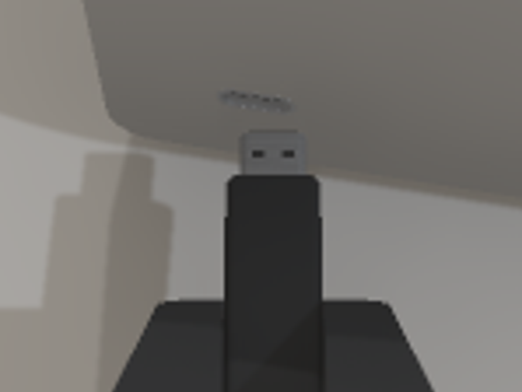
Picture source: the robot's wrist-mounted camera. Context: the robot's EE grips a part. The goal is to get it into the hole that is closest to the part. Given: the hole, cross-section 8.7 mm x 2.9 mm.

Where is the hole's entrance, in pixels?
(256, 102)
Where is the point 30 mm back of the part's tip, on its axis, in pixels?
(273, 360)
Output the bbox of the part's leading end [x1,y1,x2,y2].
[240, 131, 306, 141]
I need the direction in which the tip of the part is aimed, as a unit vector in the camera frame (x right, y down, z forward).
[0.00, -0.88, 0.47]
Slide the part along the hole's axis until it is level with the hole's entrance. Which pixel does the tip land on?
(279, 106)
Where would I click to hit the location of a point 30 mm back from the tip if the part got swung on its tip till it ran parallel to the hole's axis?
(227, 361)
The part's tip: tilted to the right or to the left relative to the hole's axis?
left
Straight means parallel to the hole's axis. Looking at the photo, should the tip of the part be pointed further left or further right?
It should be pointed further right.
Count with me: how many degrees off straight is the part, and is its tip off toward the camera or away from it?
4 degrees, away from the camera.
